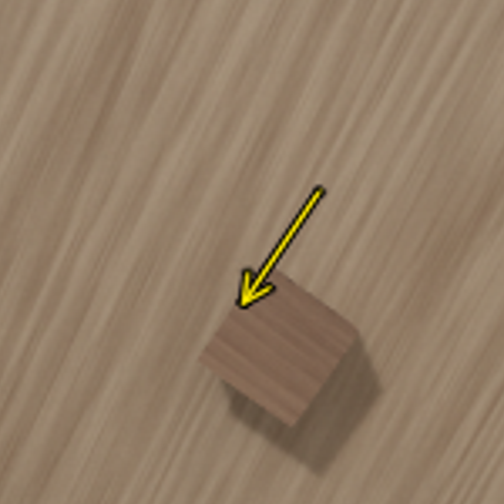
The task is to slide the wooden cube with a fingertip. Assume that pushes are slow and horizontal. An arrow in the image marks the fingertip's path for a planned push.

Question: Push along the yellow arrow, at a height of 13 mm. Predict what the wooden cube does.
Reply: It slides, and turns counterclockwise by about 30° (seen from above).
